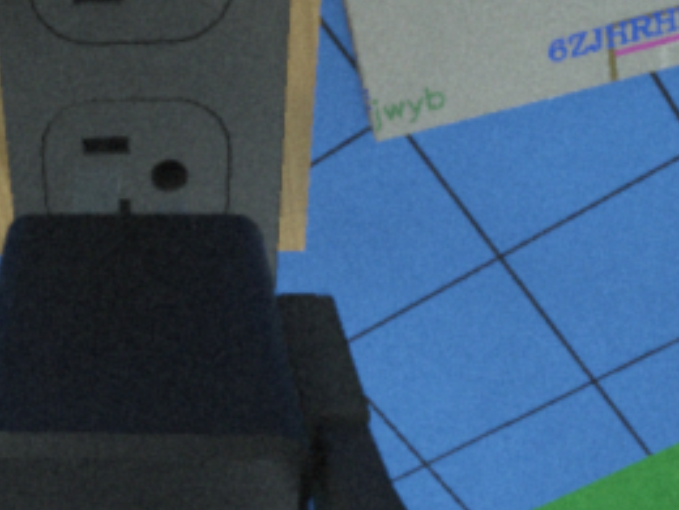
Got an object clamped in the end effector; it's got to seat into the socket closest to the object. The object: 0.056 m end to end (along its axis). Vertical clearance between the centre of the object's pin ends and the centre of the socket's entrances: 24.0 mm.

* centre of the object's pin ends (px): (133, 209)
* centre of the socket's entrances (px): (136, 176)
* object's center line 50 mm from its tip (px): (134, 484)
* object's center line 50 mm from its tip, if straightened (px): (134, 484)
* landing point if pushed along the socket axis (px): (133, 132)

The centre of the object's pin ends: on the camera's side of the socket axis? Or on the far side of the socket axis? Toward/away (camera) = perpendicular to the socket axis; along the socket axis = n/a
camera's side

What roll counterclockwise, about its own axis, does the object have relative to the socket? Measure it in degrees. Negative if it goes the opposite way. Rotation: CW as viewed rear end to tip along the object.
-1

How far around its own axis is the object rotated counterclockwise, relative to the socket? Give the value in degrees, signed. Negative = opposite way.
-1
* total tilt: 0°
